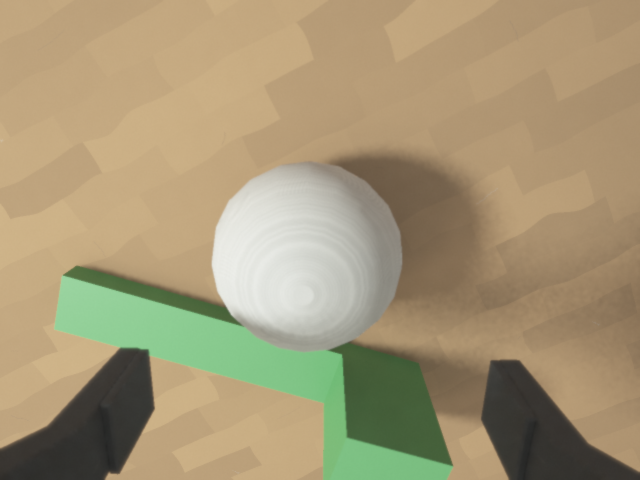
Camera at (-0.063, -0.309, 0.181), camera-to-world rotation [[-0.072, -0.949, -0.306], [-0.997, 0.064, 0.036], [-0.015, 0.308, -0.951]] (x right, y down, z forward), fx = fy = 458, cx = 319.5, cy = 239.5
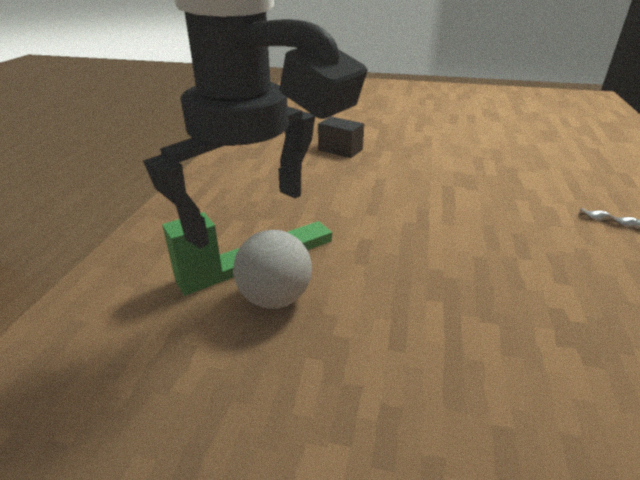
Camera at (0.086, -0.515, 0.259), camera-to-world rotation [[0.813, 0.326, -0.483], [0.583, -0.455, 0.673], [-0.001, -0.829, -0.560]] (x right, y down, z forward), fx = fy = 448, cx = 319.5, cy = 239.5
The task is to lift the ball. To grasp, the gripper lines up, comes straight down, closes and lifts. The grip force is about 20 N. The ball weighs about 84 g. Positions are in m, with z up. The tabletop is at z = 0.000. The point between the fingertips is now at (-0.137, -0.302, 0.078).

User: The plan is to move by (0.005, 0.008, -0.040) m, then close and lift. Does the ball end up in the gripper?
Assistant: Yes
